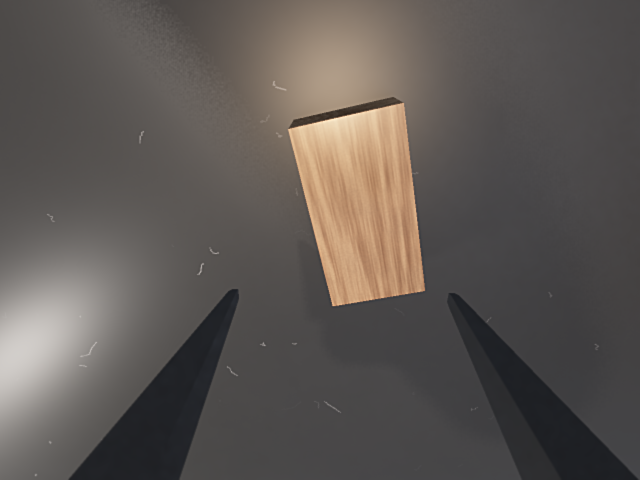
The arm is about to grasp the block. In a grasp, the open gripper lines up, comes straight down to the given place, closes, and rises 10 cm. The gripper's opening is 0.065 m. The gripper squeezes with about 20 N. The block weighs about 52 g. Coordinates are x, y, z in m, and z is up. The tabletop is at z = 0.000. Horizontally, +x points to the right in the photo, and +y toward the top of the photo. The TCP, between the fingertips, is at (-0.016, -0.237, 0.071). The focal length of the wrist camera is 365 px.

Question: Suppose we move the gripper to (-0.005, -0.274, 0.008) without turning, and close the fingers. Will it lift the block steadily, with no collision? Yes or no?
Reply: No

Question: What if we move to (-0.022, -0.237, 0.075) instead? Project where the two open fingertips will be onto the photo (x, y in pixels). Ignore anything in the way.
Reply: (216, 301) and (432, 305)

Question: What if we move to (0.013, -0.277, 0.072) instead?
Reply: (327, 389) and (510, 393)

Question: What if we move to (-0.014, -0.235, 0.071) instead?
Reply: (244, 289) and (455, 293)

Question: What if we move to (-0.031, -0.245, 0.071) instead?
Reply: (193, 315) and (394, 318)
